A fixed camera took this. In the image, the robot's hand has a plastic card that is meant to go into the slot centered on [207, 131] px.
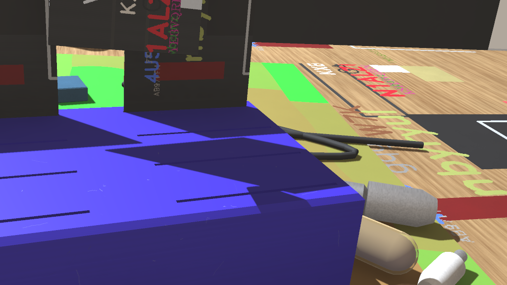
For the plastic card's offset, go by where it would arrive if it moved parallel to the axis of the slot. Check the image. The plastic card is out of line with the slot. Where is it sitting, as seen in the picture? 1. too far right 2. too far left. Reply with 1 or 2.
2

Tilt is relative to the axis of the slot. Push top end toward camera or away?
toward

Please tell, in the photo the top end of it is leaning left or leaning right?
right
